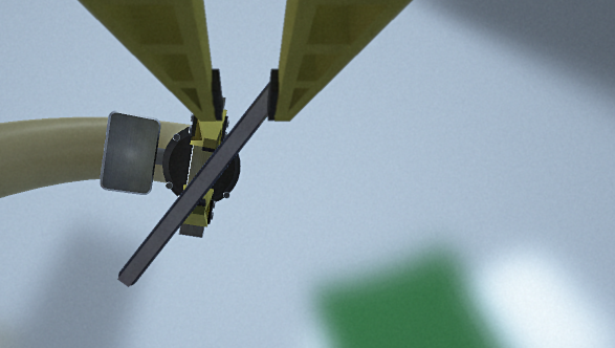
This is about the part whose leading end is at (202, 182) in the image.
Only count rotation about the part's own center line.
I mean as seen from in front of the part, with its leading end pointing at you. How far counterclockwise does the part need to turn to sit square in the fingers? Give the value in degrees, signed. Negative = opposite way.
+29
